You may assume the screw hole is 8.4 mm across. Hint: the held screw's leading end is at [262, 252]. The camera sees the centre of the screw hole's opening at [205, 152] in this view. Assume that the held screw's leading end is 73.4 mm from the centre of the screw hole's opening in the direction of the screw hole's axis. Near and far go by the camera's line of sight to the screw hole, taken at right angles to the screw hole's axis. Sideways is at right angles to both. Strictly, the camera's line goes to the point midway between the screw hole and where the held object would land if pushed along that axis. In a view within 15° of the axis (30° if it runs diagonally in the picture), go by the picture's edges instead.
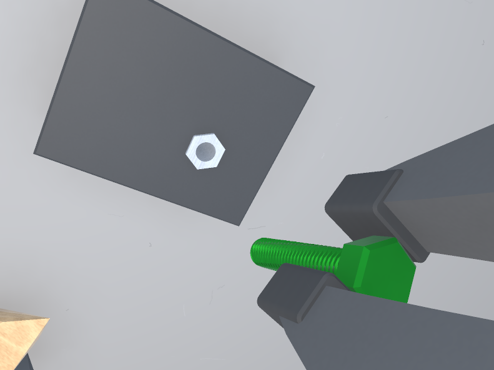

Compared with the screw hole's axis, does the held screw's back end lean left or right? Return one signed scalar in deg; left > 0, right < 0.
-22
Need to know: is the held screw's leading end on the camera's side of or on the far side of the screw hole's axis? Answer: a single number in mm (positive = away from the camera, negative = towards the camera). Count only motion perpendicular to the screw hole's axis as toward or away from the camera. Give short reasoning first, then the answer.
Tip at [262, 252], screw hole at [205, 152]
Gap along the axis ≈ 73.4 mm
Pushed straight in, it lands at [212, 160]
Its miss has a component of 10.2 px away from the camera
Scale that way ≈ 2.25 px/mm
Offset = 10.2 / 2.25 = 4.5 mm
So: 4.5
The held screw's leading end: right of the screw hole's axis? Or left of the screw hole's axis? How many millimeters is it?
right, 0.8 mm
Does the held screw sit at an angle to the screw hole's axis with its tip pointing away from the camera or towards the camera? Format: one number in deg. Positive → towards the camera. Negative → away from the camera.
-17
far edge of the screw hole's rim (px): [210, 160]
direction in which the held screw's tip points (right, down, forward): [-0.39, 0.00, 0.92]
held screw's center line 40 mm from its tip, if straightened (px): [323, 363]
